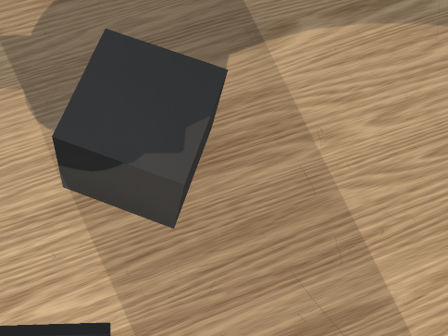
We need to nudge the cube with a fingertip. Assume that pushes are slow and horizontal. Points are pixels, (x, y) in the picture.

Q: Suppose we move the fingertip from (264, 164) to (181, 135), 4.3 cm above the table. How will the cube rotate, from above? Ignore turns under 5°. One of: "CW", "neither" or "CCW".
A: neither

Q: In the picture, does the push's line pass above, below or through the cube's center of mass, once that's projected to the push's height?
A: Through it

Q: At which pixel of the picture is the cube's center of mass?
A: (140, 131)
